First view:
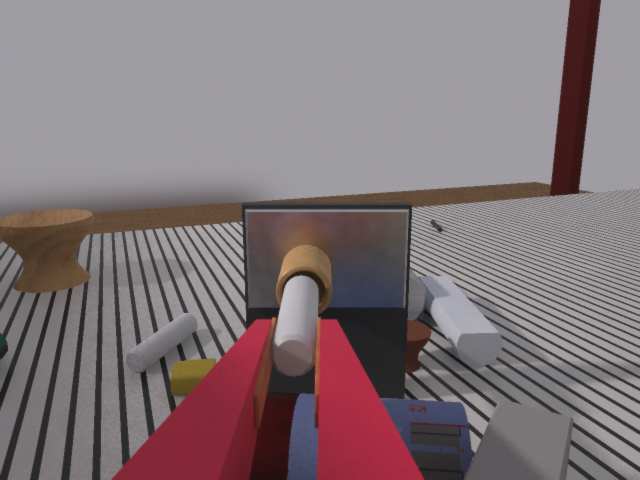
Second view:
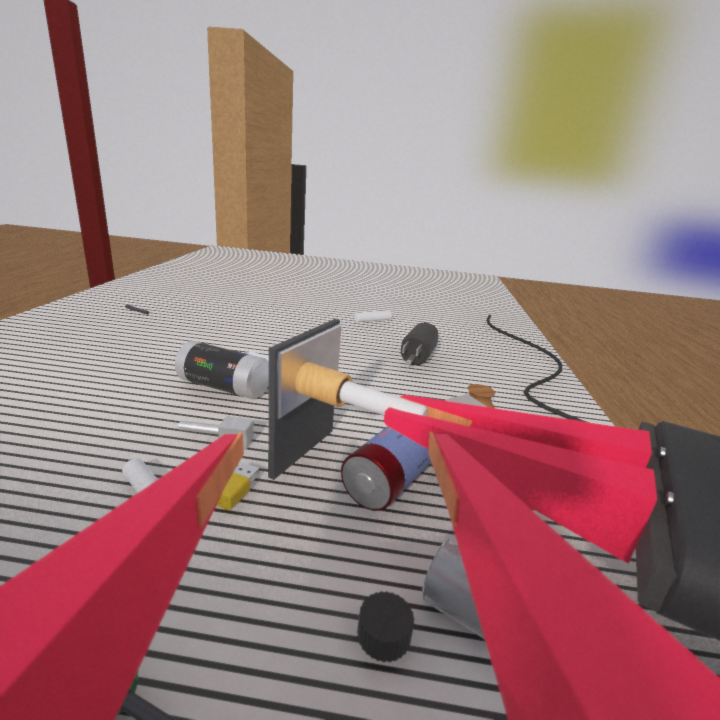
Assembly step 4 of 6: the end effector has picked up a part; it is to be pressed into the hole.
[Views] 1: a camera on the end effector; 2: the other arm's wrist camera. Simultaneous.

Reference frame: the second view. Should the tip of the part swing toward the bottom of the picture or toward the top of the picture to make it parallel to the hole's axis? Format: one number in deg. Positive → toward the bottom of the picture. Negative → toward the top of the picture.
0
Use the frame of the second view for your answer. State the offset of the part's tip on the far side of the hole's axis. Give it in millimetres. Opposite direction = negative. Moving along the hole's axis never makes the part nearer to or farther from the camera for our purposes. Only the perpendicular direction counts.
-0.9
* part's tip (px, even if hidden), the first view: (301, 290)
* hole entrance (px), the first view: (303, 292)
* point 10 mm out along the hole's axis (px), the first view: (302, 304)
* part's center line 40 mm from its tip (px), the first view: (294, 346)
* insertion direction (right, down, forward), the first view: [0.00, -0.24, 0.97]
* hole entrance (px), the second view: (344, 391)
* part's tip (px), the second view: (344, 390)
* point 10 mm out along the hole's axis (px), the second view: (360, 396)
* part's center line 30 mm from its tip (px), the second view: (394, 407)
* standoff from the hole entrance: 0.2 mm
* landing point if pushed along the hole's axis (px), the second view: (343, 390)
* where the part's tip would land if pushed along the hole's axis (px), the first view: (301, 290)
